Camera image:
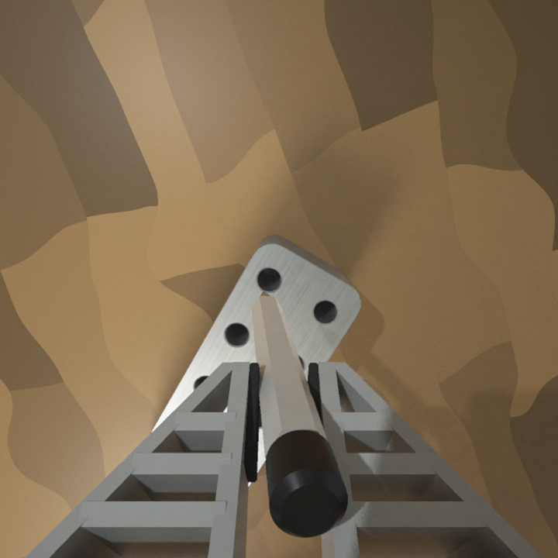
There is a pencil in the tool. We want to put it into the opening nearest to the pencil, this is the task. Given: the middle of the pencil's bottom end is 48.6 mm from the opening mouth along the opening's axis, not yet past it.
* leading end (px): (263, 293)
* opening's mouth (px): (269, 280)
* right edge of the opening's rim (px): (281, 280)
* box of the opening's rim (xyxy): [257, 268, 280, 291]
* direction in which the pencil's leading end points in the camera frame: [-0.10, -0.20, 0.97]
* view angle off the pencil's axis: 14°
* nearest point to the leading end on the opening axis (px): (263, 309)
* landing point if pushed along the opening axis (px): (269, 267)

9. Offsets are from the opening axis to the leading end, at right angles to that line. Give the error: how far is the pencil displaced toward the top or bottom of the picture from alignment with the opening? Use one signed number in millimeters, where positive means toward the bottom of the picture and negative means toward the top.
-5 mm

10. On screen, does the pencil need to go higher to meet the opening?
No

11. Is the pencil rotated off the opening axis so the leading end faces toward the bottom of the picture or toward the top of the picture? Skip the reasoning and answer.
up

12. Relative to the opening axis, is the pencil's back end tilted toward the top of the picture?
no
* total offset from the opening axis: 5 mm
